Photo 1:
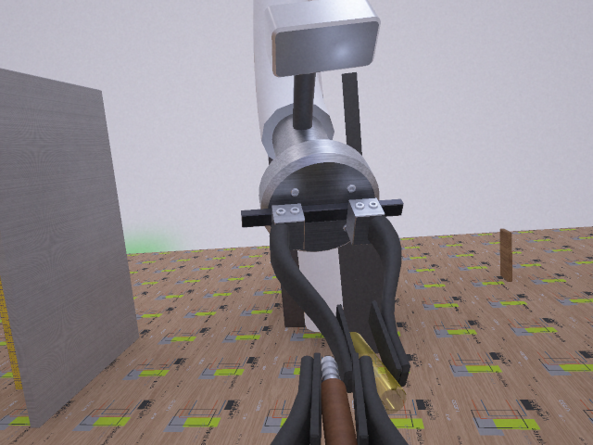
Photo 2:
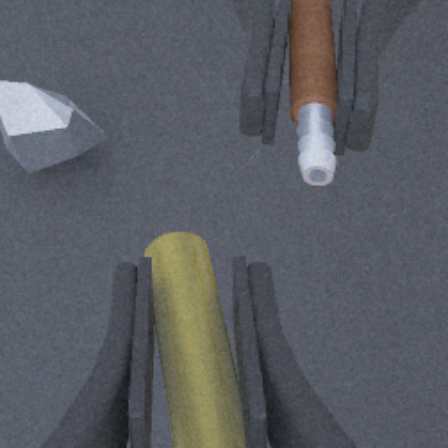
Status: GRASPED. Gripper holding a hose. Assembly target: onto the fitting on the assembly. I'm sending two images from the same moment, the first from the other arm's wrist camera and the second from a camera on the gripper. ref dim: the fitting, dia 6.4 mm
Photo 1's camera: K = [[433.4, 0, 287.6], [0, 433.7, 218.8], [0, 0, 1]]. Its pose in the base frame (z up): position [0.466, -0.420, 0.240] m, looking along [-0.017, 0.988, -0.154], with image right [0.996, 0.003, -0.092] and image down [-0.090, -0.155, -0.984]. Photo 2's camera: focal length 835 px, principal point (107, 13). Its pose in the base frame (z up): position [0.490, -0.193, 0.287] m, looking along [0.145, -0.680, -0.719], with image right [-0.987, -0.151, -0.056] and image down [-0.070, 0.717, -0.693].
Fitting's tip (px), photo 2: (317, 176)
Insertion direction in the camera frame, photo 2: [0.16, -0.62, 0.77]
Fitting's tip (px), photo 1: (328, 361)
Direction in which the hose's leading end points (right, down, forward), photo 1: [0.26, 0.28, -0.92]
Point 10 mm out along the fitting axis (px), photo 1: (325, 346)
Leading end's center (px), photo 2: (175, 251)
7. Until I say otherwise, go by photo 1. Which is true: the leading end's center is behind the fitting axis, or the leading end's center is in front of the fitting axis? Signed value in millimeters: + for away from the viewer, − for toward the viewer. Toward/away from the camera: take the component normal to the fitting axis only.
25
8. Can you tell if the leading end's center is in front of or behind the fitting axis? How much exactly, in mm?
Behind, 25 mm
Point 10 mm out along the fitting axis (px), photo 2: (320, 224)
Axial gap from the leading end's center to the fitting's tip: 3 mm
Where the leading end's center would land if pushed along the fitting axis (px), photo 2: (176, 239)
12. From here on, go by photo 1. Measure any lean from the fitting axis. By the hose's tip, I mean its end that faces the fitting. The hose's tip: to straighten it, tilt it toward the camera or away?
Toward, by 4°.
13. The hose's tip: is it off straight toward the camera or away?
Away, by 4°.
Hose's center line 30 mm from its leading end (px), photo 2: (205, 408)
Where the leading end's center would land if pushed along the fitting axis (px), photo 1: (394, 406)
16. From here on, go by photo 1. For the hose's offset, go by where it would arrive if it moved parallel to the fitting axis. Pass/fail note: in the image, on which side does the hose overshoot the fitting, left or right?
Right
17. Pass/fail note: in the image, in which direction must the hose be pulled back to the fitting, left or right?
Left
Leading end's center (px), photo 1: (392, 401)
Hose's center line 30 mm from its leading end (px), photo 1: (359, 356)
